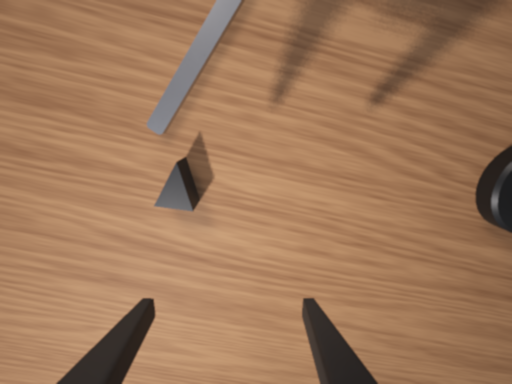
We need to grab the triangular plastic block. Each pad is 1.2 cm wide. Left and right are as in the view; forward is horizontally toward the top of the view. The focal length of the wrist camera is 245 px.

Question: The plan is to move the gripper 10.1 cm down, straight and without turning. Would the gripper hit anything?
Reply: No.

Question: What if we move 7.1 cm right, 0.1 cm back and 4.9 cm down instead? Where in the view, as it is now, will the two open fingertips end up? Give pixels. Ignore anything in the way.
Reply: [288, 254] and [391, 254]

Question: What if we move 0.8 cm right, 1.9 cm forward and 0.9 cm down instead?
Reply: [173, 261] and [317, 261]

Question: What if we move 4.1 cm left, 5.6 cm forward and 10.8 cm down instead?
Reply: [146, 157] and [231, 157]
